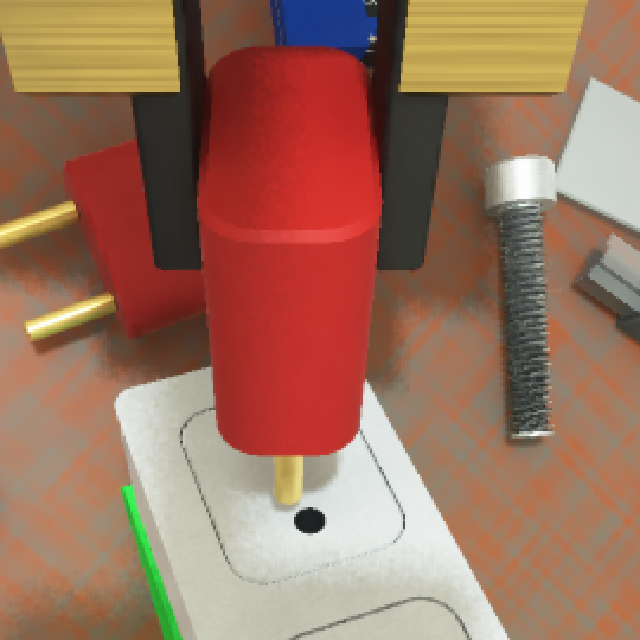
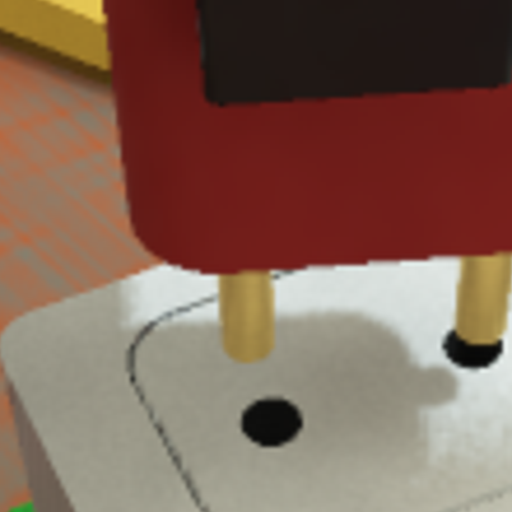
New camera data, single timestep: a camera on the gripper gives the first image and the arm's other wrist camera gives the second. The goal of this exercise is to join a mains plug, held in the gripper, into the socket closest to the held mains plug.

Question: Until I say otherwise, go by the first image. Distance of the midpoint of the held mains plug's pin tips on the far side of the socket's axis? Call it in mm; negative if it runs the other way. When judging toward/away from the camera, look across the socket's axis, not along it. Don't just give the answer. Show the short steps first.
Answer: The first image: tip at x=287, y=446, socket at x=289, y=475
The second image: tip at x=364, y=337, socket at x=373, y=383
Let g be the gap along the axis, d the offset away from the first image's camera, and s the offset to the right in the first image
s ≈ -0.3 mm
In the first image it looks 4.7 mm out along the axis: 0.61 g + 0.8 d = 4.7
In the second image it looks -0.9 mm across the axis (right is positive): -0.99 d - 0.13 s = -0.9
Solving: g = 6.5 mm, d = 0.9 mm
Answer: 0.9
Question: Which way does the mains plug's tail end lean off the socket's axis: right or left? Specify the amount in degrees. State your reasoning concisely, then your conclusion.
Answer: Tip at x=287, y=446
50 mm back along its center line: x=289, y=174
If it were straight, that would be at x=289, y=174
The difference has a component of 0.0 px right
At about 8.61 px/mm, that's 0.0 / 8.61 = 0.0 mm
Its tail end leans asin(0.0 / 50) = 0° that way
Answer: 0°
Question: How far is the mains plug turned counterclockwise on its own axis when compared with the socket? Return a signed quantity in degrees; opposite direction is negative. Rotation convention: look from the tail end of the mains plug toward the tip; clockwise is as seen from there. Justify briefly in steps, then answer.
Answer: Across its tip, its midline runs from x=274, y=446 to x=301, y=446
Matched to the socket, that would run from x=275, y=449 to x=300, y=442
So it's rolled about 20° clockwise
Answer: -20
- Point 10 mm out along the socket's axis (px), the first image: x=289, y=436
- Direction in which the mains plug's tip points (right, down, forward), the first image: [0.00, 0.55, 0.84]
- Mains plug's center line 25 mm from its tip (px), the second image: x=370, y=109
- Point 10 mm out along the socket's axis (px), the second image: x=376, y=305
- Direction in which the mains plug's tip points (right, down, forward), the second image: [0.00, 0.55, 0.84]
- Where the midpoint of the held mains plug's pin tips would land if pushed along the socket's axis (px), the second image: x=363, y=386
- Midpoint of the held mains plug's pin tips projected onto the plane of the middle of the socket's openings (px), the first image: x=287, y=471
